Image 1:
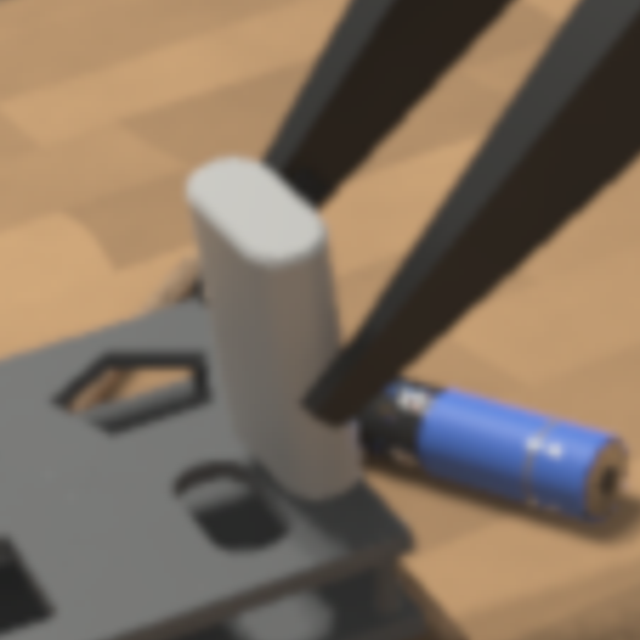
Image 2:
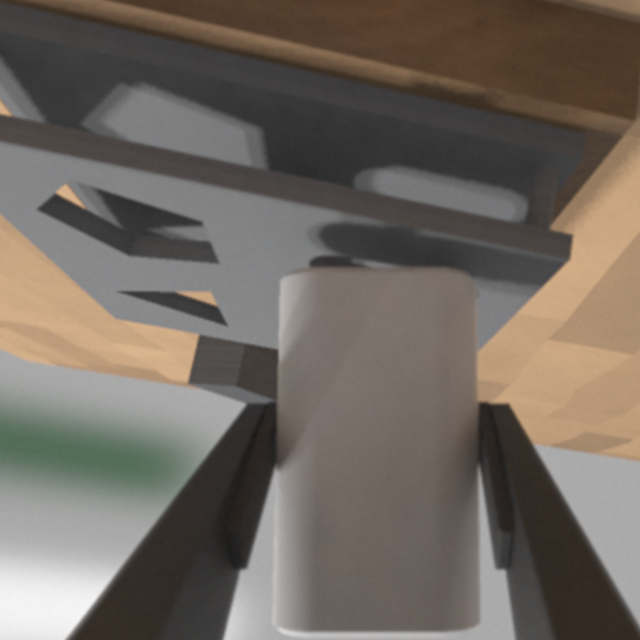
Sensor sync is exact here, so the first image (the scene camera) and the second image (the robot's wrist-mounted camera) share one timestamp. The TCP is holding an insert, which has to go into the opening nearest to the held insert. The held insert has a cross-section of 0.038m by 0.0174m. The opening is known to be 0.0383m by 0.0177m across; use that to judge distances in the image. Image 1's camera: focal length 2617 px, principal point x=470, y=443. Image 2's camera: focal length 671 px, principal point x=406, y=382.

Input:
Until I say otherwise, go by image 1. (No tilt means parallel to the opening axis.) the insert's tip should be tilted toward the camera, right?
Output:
yes
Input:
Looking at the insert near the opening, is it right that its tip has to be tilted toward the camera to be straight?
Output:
Yes
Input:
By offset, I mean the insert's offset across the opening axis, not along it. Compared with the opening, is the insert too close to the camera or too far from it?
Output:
Too far
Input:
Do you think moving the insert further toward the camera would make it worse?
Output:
No
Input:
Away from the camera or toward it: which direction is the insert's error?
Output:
Away from the camera.
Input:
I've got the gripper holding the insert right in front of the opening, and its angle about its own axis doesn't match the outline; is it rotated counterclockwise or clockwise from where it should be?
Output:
It's rotated 7° counterclockwise from where it should be.
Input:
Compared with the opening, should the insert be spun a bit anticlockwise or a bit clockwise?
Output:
clockwise
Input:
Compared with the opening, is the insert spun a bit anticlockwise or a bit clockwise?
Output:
anticlockwise
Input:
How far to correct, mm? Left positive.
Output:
15.2 mm
